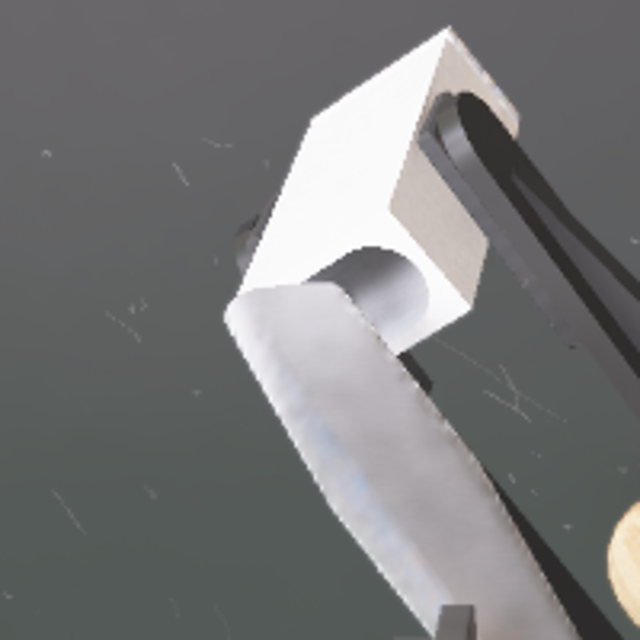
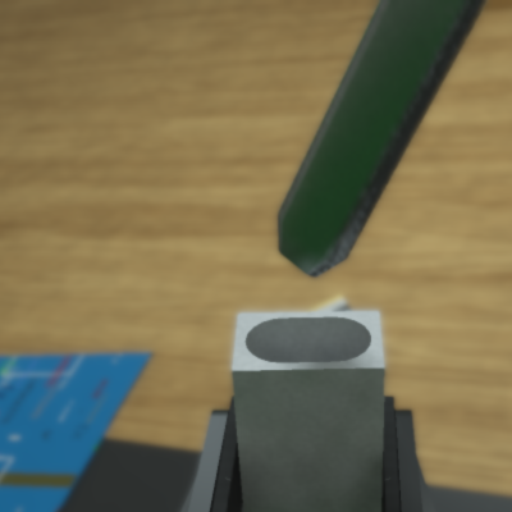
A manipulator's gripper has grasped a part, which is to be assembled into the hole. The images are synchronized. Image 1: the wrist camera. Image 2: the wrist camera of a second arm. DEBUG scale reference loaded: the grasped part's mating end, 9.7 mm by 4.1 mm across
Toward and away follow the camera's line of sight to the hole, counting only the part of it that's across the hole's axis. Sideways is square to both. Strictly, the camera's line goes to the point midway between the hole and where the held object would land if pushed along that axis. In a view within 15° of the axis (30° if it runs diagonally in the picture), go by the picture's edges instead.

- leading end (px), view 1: (280, 300)
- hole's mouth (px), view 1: (351, 309)
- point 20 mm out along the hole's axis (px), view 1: (307, 436)
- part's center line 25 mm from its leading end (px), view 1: (338, 385)
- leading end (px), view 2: (298, 261)
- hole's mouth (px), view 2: (308, 339)
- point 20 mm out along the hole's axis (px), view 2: (303, 179)
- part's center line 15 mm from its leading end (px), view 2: (354, 152)
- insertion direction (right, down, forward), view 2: [0.00, 0.81, 0.58]
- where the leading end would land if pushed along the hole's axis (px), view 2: (300, 309)
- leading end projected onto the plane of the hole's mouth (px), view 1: (295, 261)
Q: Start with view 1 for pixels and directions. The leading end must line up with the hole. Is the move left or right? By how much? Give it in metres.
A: right, 0.0056 m
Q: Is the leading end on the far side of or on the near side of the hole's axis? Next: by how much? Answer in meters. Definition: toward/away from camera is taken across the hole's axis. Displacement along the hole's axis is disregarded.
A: near side, 0.0024 m
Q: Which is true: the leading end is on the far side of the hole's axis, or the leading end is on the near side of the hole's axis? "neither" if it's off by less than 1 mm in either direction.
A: near side
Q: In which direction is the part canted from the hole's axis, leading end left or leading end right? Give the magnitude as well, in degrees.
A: left, 14°
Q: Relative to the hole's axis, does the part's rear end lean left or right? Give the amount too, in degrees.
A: right, 14°
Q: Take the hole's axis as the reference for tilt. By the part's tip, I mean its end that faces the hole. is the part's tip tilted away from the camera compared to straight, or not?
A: yes
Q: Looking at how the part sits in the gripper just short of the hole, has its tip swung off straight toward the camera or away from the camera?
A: Its tip has swung 21° away from the camera.
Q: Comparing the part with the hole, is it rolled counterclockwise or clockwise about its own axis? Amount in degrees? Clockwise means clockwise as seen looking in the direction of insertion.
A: clockwise, 35°
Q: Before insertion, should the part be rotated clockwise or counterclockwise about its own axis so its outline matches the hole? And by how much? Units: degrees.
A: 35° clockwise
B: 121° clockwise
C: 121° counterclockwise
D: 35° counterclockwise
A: D
